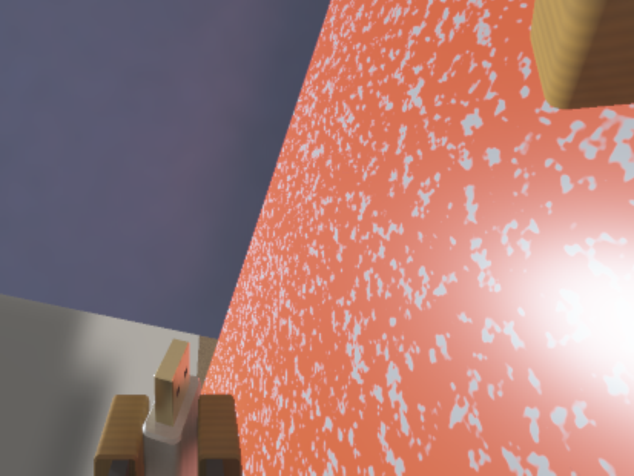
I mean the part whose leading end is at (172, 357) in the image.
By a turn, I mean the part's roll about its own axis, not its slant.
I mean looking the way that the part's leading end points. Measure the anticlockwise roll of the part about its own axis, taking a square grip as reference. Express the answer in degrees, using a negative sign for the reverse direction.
+17
